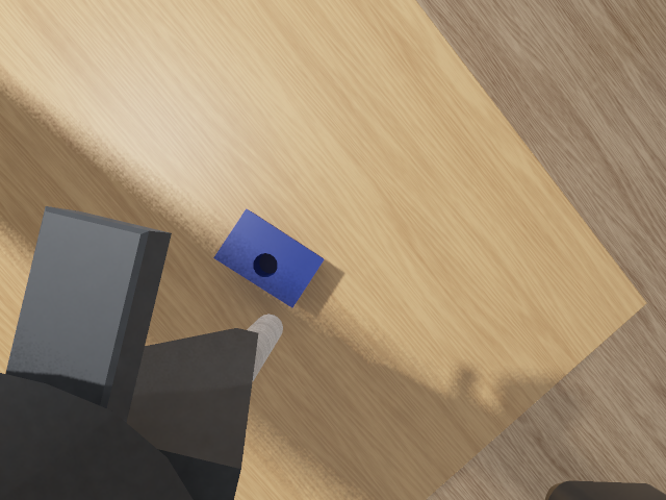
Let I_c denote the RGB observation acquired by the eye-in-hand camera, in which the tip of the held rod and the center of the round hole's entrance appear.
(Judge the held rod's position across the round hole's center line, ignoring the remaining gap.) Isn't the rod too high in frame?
No
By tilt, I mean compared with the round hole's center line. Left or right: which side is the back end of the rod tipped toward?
Left
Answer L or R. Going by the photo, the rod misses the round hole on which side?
R
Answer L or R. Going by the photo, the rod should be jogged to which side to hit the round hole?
L
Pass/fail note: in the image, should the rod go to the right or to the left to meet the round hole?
To the left
